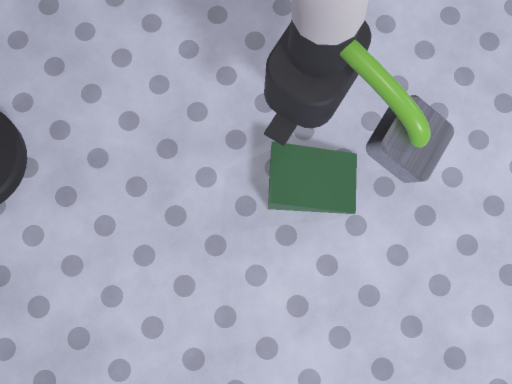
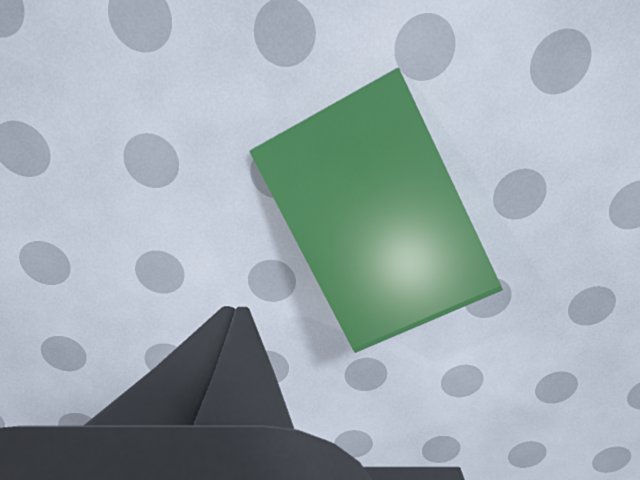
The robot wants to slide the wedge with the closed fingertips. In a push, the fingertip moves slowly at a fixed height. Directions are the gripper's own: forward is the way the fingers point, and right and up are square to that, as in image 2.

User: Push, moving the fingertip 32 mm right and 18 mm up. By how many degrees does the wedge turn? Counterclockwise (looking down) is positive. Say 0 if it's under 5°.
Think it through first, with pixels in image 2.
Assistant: The push goes from (236, 315) to (330, 270).
In image 2, it goes mostly right.
The center of mass is at (384, 238). Projected to the push's height, it's at (387, 244).
The push's line passes through the center of mass.
Pushing right, through the center of mass, slides it with almost no turn.
Answer: 0
